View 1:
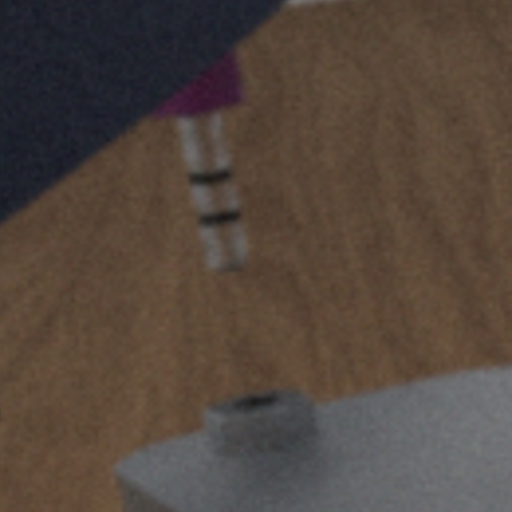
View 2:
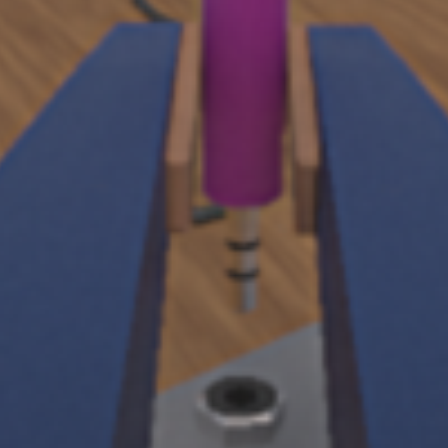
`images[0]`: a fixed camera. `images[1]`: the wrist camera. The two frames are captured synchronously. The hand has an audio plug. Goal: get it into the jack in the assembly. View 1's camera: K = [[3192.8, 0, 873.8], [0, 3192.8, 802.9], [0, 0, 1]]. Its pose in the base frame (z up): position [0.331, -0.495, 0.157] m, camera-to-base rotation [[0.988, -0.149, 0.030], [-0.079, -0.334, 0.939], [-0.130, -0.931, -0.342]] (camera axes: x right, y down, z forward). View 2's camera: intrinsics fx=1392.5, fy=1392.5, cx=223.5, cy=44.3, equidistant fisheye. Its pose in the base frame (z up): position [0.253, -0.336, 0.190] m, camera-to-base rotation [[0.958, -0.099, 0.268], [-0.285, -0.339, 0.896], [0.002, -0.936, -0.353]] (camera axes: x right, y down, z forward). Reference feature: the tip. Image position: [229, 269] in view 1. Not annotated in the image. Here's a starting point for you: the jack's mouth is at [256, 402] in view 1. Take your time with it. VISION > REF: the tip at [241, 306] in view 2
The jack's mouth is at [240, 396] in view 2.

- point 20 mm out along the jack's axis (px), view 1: [211, 176]
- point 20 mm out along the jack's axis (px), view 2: [242, 239]
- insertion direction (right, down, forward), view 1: [0.13, 0.93, 0.34]
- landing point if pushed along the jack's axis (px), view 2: [240, 397]
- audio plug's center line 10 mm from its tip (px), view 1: [206, 154]
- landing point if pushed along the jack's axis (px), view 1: [256, 402]
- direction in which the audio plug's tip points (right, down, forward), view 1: [0.13, 0.93, 0.35]
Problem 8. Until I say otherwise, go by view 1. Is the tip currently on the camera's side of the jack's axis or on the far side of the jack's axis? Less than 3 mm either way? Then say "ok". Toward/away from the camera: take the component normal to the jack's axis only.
ok
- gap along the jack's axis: 11.9 mm
